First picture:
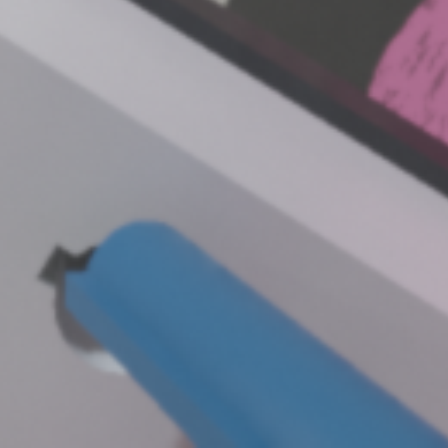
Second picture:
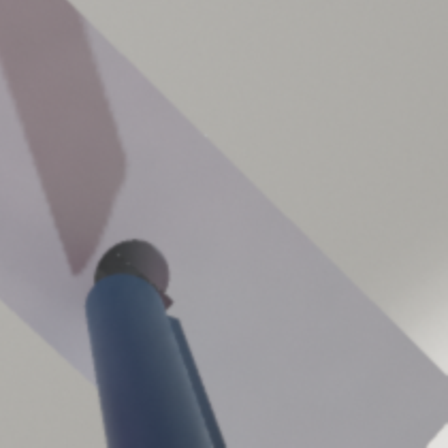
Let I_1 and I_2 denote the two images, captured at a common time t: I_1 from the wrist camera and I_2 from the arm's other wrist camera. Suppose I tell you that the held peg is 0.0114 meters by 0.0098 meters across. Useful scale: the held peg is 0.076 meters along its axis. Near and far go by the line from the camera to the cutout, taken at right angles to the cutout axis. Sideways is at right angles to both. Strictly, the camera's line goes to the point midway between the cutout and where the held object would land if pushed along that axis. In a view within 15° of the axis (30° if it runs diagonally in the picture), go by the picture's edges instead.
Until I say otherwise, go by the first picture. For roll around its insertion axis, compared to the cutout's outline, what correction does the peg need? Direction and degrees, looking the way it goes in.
Clockwise 30.2°

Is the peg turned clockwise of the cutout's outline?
No.

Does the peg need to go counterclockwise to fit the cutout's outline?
No

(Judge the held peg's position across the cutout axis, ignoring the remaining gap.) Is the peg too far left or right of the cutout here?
right

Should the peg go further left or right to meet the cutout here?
left

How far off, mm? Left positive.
-1.9 mm

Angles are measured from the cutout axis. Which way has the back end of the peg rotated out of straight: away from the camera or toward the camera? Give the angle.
Toward the camera, 4.0°

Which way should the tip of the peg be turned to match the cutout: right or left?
Right

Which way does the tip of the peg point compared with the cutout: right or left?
Left

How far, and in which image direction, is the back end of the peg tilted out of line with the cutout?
20.4° to the right

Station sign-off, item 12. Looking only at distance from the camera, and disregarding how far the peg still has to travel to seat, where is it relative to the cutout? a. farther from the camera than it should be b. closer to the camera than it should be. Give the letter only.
b

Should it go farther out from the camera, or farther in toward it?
Farther out from the camera, 3.3 mm.
